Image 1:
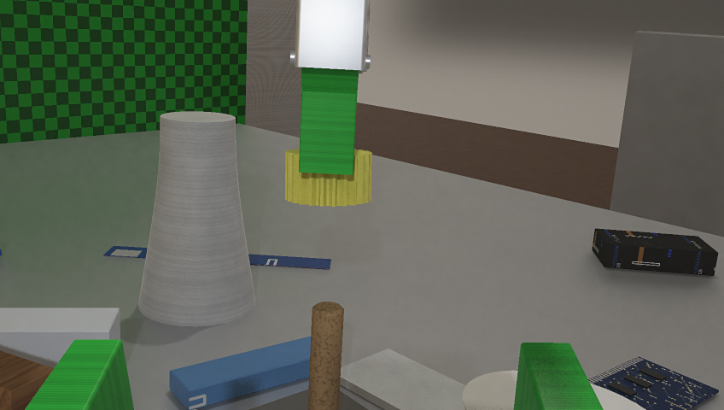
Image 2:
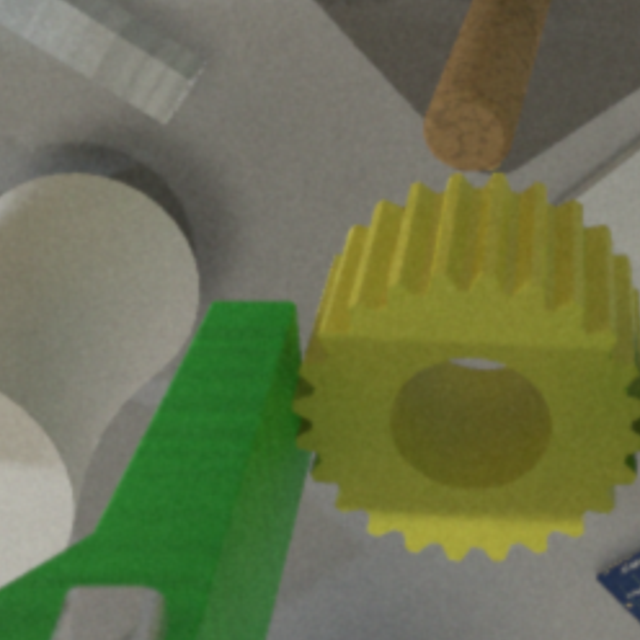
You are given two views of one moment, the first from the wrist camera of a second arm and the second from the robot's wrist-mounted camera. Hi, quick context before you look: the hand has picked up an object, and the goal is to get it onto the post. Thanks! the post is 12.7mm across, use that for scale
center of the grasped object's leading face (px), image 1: [328, 199]
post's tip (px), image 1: [328, 306]
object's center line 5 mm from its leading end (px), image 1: [328, 186]
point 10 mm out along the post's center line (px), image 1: [329, 282]
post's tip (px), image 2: [466, 136]
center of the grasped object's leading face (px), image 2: [483, 310]
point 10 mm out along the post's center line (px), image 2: [453, 173]
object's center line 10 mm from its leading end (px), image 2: [476, 367]
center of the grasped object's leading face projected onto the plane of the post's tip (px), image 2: [529, 125]
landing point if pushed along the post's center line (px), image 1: [323, 297]
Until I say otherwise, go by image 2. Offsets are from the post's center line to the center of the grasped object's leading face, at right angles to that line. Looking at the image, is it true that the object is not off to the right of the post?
No
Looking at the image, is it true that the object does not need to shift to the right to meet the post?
Yes
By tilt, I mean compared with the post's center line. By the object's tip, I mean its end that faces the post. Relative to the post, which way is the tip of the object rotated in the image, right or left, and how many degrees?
Left, 5 degrees
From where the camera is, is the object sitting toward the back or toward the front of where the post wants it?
front
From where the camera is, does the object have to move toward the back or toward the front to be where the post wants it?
back
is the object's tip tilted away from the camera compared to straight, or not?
yes
